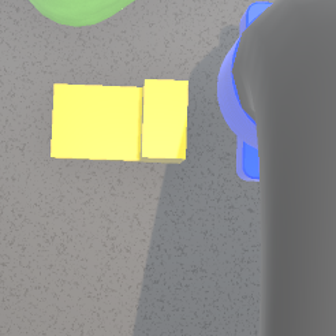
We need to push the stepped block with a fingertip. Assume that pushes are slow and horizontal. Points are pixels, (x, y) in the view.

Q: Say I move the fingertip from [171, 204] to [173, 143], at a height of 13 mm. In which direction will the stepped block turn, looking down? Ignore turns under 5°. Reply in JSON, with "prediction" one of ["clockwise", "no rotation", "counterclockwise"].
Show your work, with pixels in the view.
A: In the view, it goes mostly up.
The center of mass is at [138, 122].
The push's line passes right of the center of mass.
Pushing up, right of the center of mass, turns it counterclockwise.
Answer: {"prediction": "counterclockwise"}
